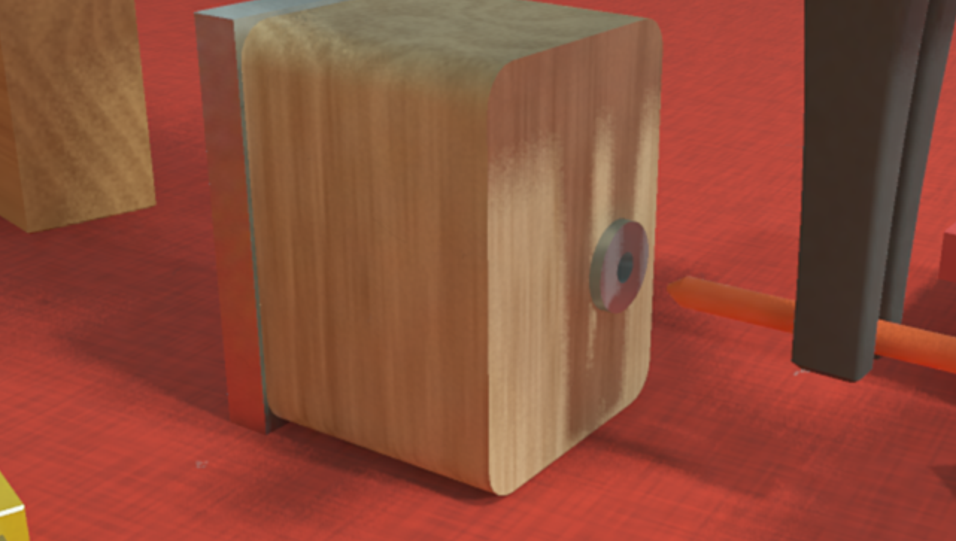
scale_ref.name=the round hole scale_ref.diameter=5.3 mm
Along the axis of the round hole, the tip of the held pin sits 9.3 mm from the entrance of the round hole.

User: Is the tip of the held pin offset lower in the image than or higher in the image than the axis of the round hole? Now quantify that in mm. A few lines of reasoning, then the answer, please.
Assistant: Tip at (668, 287), round hole at (625, 267)
Gap along the axis ≈ 9.3 mm
Pushed straight in, it lands at (618, 275)
Its miss has a component of 9.1 px toward the bottom of the picture
Scale that way ≈ 6.17 px/mm
Offset = 9.1 / 6.17 = 1.5 mm
So: 1.5 mm lower
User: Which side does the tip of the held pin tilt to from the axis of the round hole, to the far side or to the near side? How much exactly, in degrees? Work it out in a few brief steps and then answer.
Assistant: Tip at (668, 287)
30 mm back along its center line: (846, 329)
If it were straight, that would be at (845, 332)
The difference has a component of 0.4 px to the near side
At about 2.13 px/mm, that's 0.4 / 2.13 = 0.2 mm
Its rear end leans asin(0.2 / 30) = 0° that way
So: 0°
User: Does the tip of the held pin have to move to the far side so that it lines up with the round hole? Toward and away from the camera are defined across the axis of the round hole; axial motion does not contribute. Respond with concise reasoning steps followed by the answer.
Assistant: Tip at (668, 287), round hole at (625, 267)
Gap along the axis ≈ 9.3 mm
Pushed straight in, it lands at (618, 275)
Its miss has a component of 4.9 px to the near side
Scale that way ≈ 2.87 px/mm
Offset = 4.9 / 2.87 = 1.7 mm
So: yes
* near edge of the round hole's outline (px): (617, 265)
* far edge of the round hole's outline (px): (632, 269)
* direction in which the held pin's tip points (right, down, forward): [-0.86, -0.21, 0.47]
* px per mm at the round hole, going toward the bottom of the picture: 6.2
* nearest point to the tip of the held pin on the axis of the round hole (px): (675, 279)
